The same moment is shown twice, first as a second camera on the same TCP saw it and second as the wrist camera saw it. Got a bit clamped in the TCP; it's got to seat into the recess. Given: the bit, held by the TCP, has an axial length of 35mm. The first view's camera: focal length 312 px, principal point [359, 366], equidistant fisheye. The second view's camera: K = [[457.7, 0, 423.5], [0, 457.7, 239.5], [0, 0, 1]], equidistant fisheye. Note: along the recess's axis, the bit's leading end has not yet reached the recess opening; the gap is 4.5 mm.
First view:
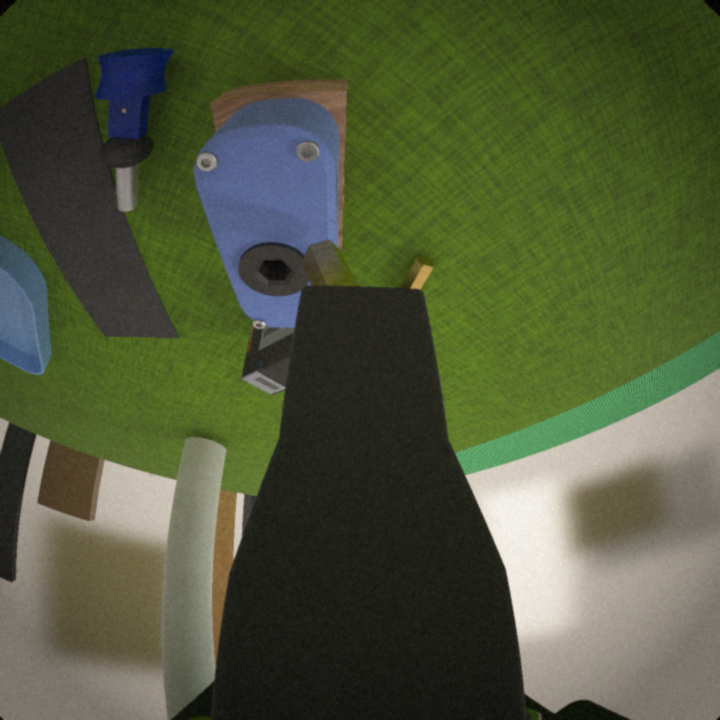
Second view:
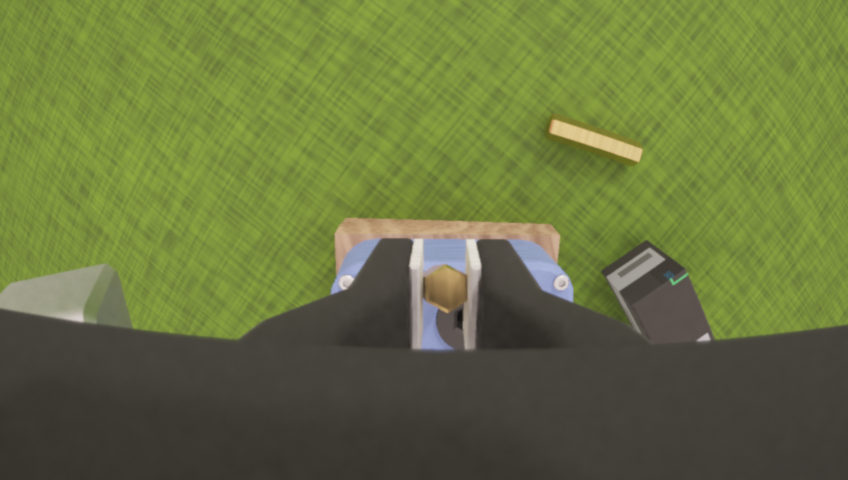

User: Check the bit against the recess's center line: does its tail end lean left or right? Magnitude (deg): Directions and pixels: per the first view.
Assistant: right, 20 deg

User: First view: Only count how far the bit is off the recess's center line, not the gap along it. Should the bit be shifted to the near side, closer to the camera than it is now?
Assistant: No

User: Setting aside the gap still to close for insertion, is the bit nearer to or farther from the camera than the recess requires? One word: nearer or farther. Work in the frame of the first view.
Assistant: nearer
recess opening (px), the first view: [274, 273]
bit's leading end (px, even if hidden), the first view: [320, 253]
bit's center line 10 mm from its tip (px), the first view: [333, 283]
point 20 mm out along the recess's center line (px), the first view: [262, 335]
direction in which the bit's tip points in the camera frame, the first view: [-0.36, -0.85, 0.39]
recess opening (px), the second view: [471, 321]
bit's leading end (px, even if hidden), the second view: [434, 283]
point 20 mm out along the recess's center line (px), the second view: [482, 357]
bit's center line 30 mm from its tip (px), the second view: [444, 287]
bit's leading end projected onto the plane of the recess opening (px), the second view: [433, 277]
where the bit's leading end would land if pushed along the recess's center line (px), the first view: [321, 240]

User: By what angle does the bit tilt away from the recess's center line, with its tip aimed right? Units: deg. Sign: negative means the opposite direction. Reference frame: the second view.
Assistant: -5

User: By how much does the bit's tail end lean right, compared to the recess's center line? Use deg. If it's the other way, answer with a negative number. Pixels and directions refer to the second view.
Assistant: 5
